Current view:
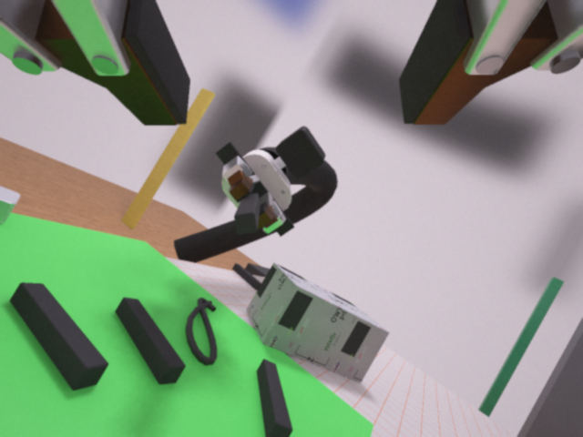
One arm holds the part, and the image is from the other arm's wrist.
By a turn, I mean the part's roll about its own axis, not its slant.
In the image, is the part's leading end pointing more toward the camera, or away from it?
Toward

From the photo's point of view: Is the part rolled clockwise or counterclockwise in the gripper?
Clockwise

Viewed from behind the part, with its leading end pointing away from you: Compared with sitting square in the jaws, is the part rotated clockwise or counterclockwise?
Counterclockwise

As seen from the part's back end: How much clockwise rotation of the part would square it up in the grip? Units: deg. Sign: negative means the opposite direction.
+28
